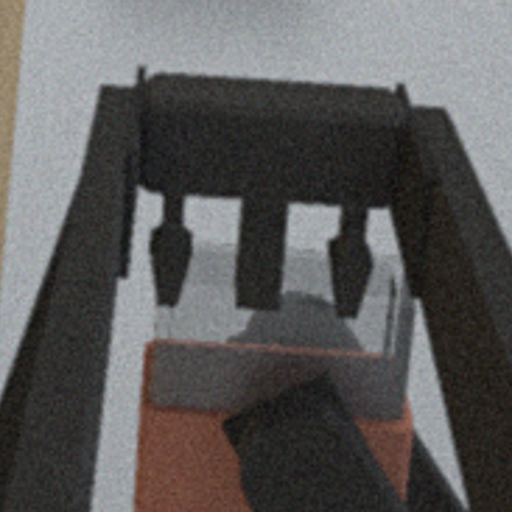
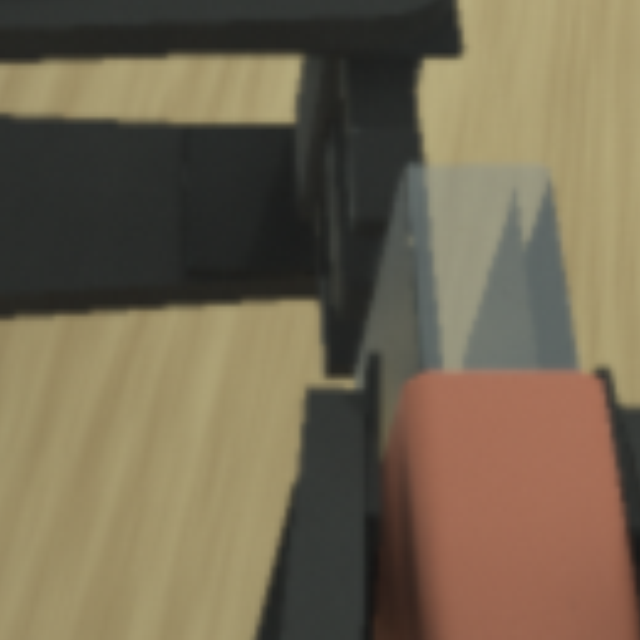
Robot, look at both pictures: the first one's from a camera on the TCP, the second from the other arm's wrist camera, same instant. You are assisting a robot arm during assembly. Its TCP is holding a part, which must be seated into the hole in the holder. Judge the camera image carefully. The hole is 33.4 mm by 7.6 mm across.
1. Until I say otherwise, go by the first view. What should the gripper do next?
Move the part 3.8 mm right and 6.4 mm away from the camera. Then push it straight in.

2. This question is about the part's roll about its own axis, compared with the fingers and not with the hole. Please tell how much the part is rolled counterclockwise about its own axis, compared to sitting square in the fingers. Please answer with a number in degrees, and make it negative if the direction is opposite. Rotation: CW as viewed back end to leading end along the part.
0
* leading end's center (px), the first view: (256, 297)
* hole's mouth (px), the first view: (284, 272)
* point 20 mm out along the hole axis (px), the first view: (295, 154)
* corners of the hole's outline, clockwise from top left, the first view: (175, 248), (390, 263), (398, 297), (173, 282)
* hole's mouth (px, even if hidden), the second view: (444, 280)
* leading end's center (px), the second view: (373, 303)
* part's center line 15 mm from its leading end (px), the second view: (363, 163)
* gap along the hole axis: 0.1 mm
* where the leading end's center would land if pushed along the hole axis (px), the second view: (373, 305)
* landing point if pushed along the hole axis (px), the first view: (256, 298)

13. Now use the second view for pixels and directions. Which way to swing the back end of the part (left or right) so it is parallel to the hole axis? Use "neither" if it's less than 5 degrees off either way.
neither

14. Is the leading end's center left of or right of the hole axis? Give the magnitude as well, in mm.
6.6 mm left
